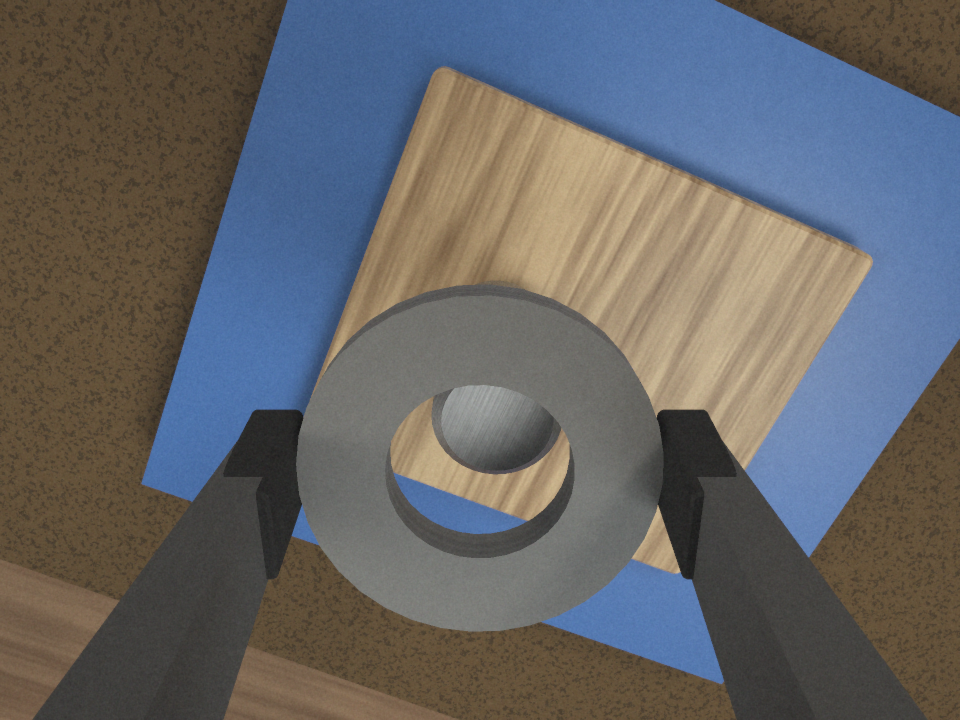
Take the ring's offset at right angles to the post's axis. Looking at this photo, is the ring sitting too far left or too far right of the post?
It's sitting too far left.
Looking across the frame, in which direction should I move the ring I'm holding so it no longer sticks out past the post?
To the right.
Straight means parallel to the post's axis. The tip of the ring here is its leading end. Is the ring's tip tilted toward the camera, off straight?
No.
